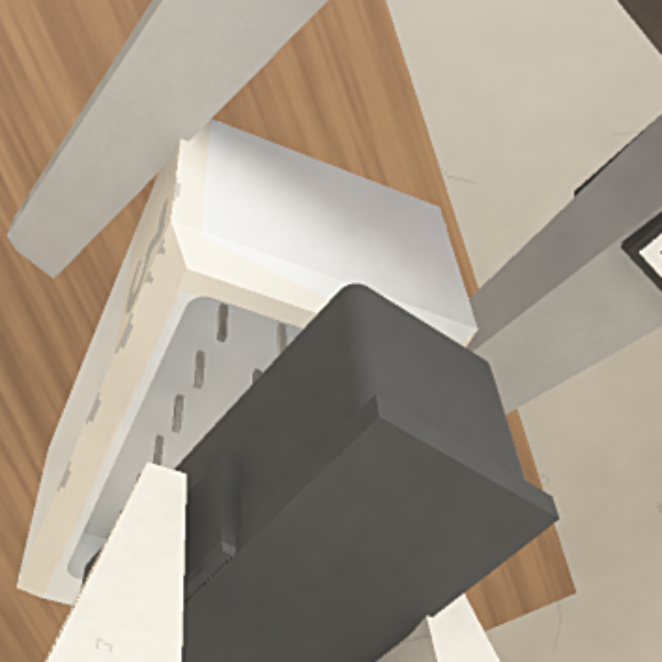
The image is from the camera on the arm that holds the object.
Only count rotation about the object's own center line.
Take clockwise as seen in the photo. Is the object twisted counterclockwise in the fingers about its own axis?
no
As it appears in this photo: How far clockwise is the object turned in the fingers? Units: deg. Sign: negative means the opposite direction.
12
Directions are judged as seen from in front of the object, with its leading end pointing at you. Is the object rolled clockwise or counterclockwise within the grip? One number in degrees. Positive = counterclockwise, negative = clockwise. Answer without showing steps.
12
